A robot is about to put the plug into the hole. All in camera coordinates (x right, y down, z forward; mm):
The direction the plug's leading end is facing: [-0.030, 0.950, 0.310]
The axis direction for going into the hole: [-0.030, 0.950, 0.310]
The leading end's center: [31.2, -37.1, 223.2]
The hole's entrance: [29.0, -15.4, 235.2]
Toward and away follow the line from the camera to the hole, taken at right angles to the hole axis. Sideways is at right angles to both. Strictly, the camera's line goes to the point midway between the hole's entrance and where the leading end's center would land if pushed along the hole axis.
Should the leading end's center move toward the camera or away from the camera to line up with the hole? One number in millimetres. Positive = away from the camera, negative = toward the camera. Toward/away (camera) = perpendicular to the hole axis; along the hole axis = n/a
4.5

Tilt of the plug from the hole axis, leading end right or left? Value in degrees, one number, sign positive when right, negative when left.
0

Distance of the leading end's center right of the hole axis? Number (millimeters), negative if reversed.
2.1
